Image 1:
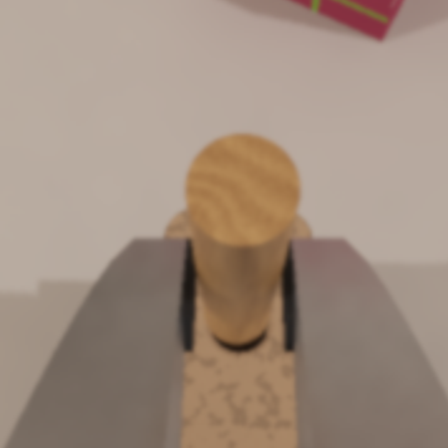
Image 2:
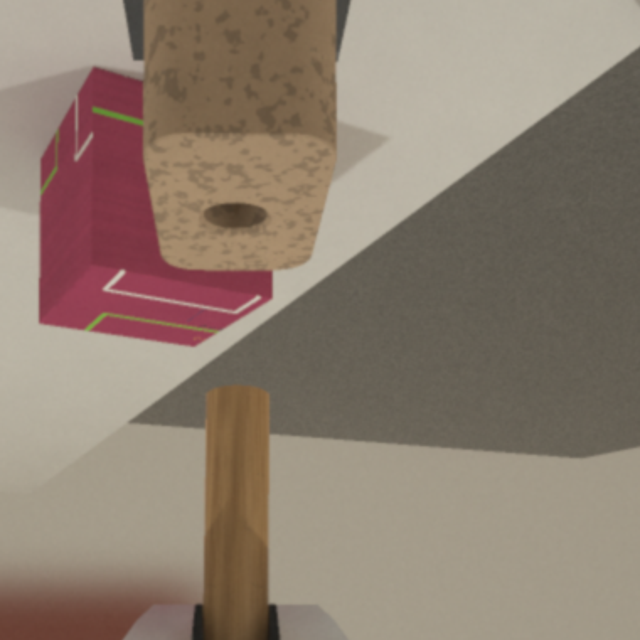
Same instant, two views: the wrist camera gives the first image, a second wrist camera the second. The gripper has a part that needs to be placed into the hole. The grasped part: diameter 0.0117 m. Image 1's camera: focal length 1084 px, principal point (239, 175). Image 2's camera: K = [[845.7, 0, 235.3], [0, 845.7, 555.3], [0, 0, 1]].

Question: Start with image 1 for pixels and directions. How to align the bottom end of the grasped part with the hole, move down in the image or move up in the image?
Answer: up

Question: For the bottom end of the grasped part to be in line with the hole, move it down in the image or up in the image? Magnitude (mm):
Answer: 6 mm up
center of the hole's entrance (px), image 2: (235, 219)
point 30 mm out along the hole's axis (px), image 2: (235, 372)
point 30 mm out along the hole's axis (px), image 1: (239, 286)
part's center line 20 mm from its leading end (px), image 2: (236, 501)
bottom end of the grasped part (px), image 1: (236, 310)
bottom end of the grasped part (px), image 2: (237, 395)
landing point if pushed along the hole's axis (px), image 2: (237, 205)
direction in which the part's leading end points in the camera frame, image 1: [-0.01, 0.26, 0.97]
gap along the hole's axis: 36 mm
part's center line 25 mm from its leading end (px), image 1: (238, 287)
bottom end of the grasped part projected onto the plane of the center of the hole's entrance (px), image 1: (237, 351)

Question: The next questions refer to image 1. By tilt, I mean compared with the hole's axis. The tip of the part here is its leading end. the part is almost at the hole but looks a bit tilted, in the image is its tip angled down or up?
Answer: its tip is angled up.

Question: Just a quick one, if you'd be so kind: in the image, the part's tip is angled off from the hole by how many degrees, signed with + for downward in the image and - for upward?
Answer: -6°
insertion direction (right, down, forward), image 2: [0.00, -1.00, 0.05]

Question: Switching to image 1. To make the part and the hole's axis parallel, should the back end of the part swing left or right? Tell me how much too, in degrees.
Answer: 1 degree left
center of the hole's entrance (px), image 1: (239, 323)
